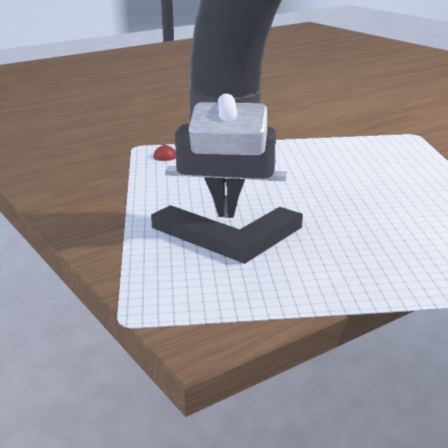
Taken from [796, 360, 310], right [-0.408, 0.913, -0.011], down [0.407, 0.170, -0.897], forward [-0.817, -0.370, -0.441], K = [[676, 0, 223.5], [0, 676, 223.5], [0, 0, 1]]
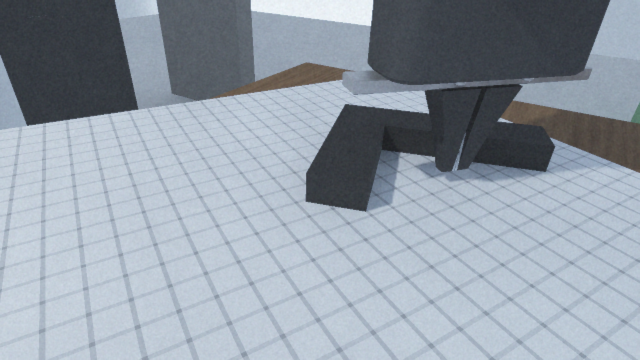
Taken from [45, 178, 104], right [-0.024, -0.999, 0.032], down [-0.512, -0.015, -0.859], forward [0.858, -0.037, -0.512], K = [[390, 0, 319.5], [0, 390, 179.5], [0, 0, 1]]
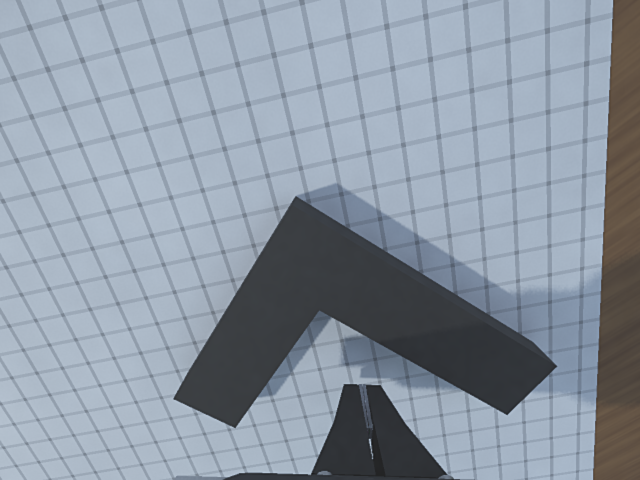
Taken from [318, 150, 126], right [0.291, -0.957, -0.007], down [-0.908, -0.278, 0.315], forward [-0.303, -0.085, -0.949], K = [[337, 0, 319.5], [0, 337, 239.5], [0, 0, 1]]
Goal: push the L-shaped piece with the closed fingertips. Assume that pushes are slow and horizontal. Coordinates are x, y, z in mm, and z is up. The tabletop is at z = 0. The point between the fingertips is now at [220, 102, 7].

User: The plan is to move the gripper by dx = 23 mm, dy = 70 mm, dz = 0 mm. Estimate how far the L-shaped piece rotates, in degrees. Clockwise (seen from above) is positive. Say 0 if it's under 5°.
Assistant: 26
